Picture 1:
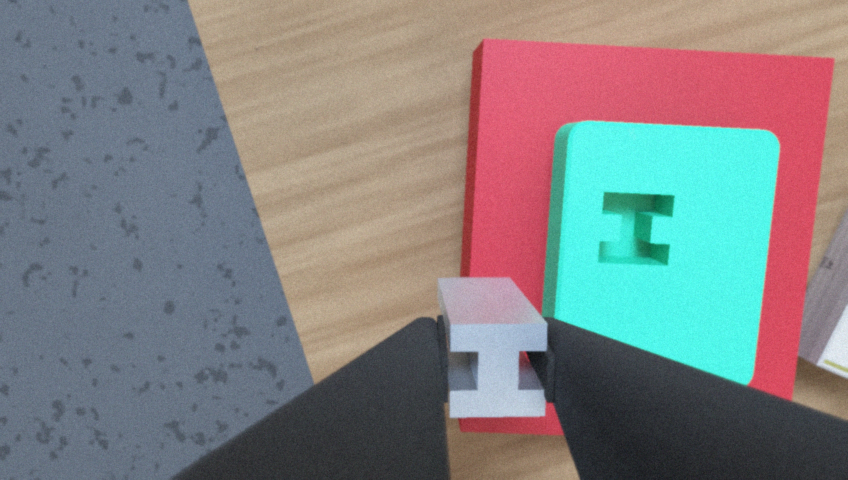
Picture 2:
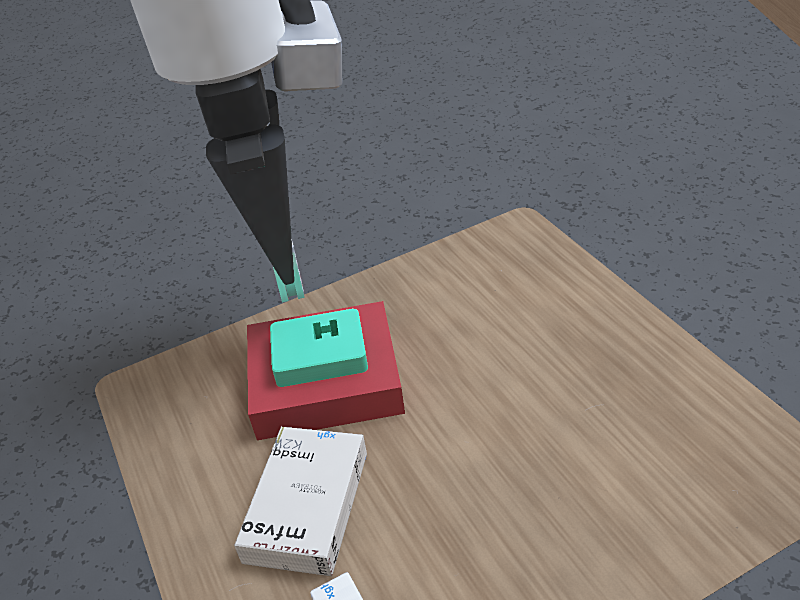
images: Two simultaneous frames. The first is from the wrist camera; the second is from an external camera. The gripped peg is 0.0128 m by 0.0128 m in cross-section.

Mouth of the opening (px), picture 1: (636, 229)
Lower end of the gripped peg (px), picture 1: (473, 312)
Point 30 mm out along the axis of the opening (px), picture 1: (707, 254)
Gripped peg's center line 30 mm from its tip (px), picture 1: (496, 365)
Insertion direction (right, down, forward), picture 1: [-0.03, -0.14, 0.99]
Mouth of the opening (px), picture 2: (325, 329)
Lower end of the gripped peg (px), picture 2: (292, 292)
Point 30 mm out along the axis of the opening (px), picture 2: (316, 287)
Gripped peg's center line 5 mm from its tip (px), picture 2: (290, 286)
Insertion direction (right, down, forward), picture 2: [0.10, 0.75, 0.66]
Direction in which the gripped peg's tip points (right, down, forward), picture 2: [0.10, 0.75, 0.66]
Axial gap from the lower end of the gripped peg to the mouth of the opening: 5 mm
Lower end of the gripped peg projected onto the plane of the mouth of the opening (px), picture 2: (293, 299)
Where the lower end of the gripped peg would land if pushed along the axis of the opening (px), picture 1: (470, 306)
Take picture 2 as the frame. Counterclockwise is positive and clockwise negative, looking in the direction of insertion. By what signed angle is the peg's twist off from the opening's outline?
+2.9°
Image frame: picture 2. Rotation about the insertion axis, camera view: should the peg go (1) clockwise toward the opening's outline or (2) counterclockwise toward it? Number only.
1
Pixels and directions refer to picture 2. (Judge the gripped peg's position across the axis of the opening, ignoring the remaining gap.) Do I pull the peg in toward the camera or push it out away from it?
Pull it in toward the camera, 31 mm.
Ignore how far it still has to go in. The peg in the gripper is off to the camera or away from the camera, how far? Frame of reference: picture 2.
Away from the camera, 31 mm.
